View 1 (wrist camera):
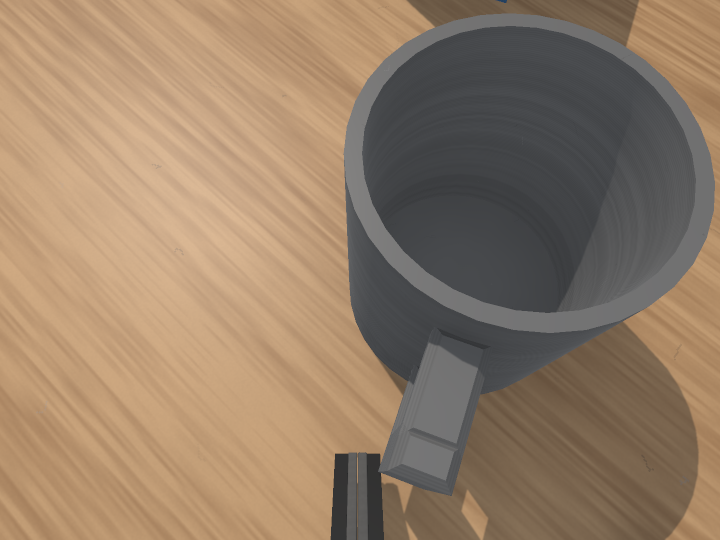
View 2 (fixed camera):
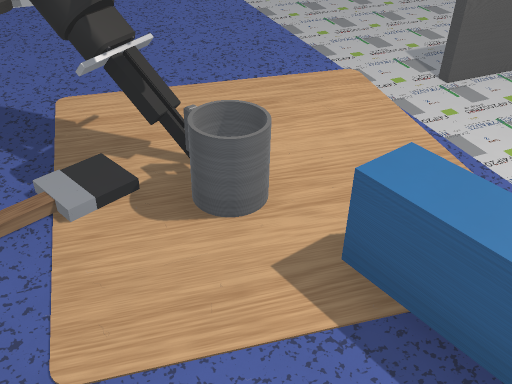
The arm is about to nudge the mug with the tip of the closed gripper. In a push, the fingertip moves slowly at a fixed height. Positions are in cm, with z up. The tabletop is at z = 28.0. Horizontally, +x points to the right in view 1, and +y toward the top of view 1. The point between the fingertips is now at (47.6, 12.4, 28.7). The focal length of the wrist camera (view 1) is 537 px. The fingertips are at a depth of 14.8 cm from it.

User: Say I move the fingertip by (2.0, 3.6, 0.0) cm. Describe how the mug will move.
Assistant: It slides along with almost no turn.

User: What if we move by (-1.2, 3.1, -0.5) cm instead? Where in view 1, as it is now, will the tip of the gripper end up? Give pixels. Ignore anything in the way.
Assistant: (317, 365)
